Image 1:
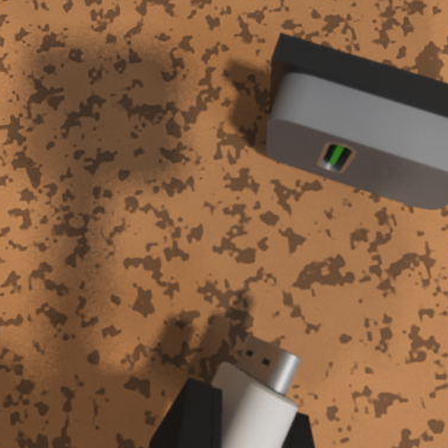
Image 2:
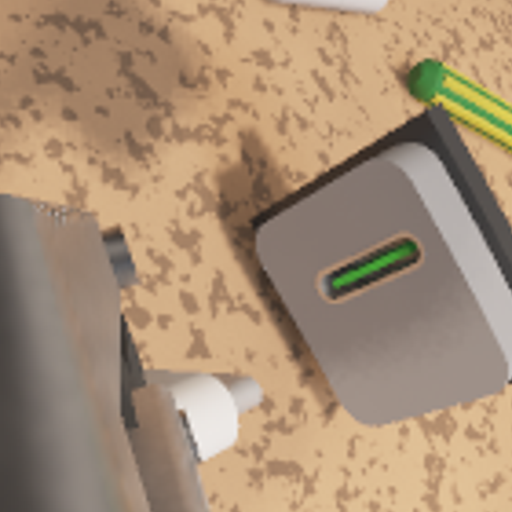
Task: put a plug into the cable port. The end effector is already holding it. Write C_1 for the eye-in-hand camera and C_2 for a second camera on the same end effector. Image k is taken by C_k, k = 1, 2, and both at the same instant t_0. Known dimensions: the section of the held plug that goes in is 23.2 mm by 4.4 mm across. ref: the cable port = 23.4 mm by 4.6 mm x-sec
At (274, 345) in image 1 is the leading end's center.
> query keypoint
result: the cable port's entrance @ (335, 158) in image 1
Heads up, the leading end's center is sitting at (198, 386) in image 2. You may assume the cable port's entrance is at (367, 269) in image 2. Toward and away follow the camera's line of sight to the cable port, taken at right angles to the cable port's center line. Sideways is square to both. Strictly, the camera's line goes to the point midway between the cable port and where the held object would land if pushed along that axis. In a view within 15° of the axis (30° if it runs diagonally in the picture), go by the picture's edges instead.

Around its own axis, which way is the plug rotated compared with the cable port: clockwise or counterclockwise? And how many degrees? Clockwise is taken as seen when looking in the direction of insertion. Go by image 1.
19° clockwise
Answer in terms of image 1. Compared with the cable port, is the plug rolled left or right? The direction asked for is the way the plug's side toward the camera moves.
Right
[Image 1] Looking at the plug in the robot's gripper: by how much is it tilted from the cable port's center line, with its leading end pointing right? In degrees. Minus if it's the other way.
+7
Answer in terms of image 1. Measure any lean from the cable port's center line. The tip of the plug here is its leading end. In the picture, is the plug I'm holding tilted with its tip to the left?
No
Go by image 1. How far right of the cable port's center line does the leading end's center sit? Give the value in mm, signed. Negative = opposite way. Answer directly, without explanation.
0.0
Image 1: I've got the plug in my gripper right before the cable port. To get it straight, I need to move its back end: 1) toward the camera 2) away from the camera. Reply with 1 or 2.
2
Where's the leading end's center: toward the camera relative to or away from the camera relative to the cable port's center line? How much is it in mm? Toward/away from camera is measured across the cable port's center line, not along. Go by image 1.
1.3 mm away
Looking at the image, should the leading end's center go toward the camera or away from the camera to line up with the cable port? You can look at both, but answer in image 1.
Toward
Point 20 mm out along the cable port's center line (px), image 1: (306, 248)
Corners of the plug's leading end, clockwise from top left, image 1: (248, 333), (285, 349), (305, 360), (264, 342)
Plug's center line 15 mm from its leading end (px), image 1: (241, 417)
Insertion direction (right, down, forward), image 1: [0.33, -0.93, 0.17]
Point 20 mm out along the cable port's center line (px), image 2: (295, 320)
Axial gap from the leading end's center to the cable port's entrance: 40.7 mm
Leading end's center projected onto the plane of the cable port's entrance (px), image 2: (362, 272)
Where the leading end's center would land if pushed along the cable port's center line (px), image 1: (334, 160)
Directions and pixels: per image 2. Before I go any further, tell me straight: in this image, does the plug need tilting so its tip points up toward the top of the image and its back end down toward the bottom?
Yes
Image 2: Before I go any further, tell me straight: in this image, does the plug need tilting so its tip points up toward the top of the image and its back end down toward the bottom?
Yes
